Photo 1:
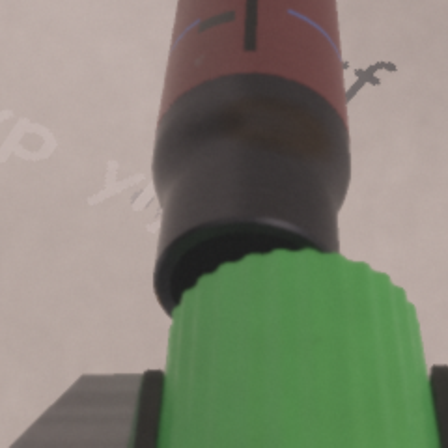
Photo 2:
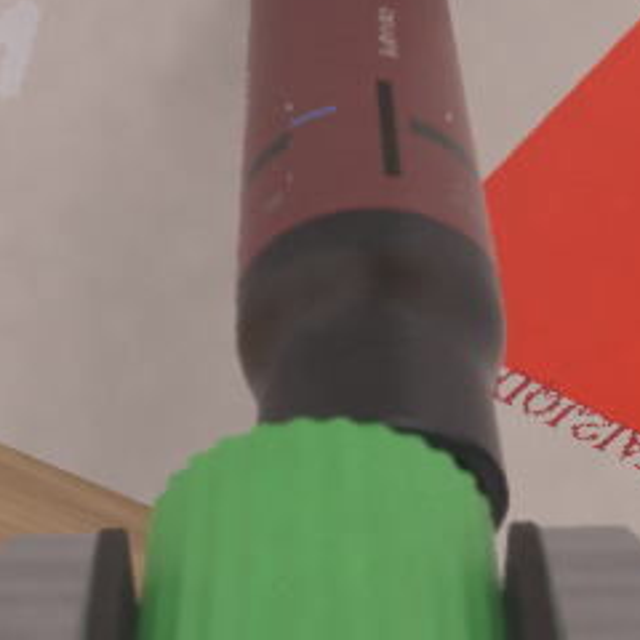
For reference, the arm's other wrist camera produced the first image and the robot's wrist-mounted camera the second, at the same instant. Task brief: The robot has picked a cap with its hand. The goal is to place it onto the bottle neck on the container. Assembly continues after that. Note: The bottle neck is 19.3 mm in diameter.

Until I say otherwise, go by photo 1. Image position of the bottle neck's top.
[247, 287]
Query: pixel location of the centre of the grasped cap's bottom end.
[294, 335]
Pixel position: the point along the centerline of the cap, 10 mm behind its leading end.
[297, 429]
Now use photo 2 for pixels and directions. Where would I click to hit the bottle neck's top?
[382, 509]
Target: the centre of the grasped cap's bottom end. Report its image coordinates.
[320, 538]
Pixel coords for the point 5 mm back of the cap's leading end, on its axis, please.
[321, 600]
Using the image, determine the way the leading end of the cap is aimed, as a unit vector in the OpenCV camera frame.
[0.01, -0.51, 0.86]
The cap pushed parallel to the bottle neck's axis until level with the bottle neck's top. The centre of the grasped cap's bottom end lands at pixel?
[319, 490]
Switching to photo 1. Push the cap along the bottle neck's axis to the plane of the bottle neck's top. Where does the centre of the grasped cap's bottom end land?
[293, 302]
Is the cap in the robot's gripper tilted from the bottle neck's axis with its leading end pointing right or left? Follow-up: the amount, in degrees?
Left, 1°
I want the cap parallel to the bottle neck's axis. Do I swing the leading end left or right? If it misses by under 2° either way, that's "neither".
neither
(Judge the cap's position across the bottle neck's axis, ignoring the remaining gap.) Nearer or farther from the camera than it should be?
farther
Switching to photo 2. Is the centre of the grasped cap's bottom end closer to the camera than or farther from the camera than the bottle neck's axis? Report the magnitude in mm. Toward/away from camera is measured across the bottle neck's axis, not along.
Closer, 2.4 mm
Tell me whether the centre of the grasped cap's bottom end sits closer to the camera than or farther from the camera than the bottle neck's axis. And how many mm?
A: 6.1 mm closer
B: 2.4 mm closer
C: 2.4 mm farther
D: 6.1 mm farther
B
